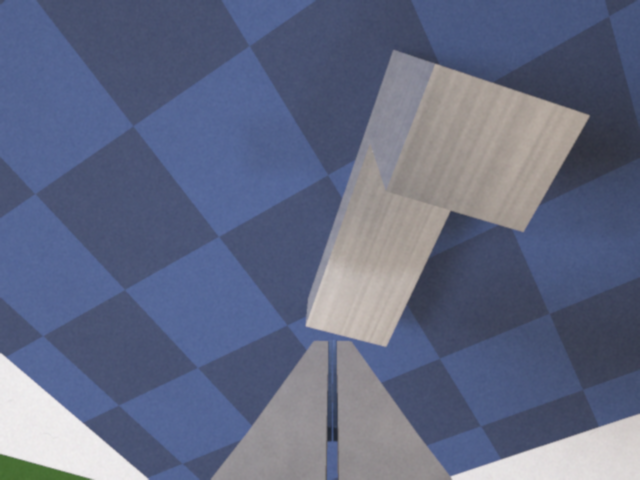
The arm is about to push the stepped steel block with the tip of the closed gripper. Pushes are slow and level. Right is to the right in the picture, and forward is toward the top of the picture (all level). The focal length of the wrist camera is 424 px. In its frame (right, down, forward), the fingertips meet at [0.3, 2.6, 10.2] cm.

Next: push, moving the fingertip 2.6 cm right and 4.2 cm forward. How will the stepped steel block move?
It slides along with almost no turn.

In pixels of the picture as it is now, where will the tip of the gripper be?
[468, 179]

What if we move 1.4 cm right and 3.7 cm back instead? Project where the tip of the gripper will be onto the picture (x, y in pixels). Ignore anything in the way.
[379, 450]

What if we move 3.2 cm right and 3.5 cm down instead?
[436, 273]

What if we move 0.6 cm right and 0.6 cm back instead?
[355, 366]

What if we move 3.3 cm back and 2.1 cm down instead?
[331, 383]
